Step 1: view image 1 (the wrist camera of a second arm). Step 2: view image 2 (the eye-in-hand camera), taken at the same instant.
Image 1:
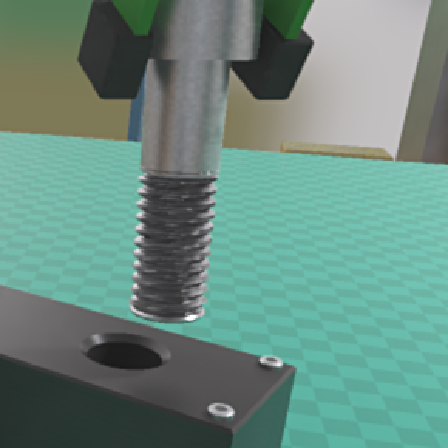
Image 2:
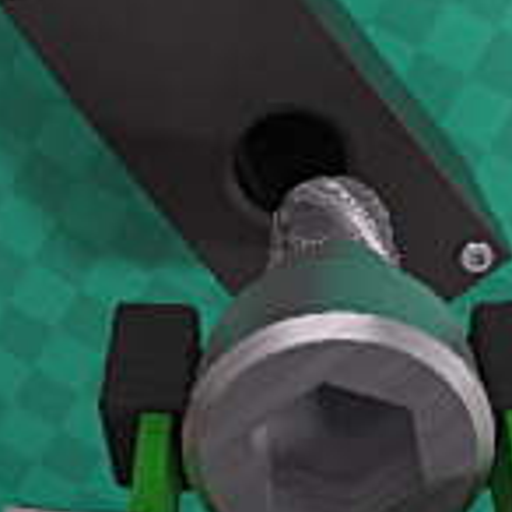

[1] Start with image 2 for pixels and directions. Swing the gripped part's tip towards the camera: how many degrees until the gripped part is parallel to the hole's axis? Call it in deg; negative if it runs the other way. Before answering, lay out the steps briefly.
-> If it were straight, the gripped part would be seen about 20° from end-on
It's seen about 17° from end-on
Its rear end leans 20 - 17 = 3° nearer to the camera, so its tip points further from the camera
Answer: +3
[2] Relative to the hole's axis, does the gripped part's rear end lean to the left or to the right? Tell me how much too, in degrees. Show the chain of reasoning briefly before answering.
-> Tip at (331, 228)
50 mm back along its center line: (335, 337)
If it were straight, that would be at (338, 358)
The difference has a component of 3.3 px to the left
At about 7.97 px/mm, that's 3.3 / 7.97 = 0.4 mm
Its rear end leans asin(0.4 / 50) = 0° that way
Answer: 0 deg
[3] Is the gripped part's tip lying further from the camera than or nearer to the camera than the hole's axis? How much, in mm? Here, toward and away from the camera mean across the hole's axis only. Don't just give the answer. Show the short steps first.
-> Image 2: tip at (331, 228), hole at (290, 168)
Image 1: tip at (166, 312), hole at (125, 350)
Let g be the gap along the axis, d the offset away from image 2's camera, and s the offset to the right in image 2
s ≈ 7.3 mm
In image 2 it looks 10.0 mm out along the axis: 0.29 g + 0.96 d - 0.06 s = 10.0
In image 1 it looks 11.2 mm out along the axis: 0.92 g - 0.36 d + 0.18 s = 11.2
Solving: g = 13.4 mm, d = 6.8 mm
Answer: Further, 6.8 mm
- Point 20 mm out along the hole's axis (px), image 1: (132, 281)
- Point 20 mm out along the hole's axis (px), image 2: (287, 203)
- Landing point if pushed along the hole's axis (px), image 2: (330, 204)
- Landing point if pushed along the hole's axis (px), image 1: (160, 358)
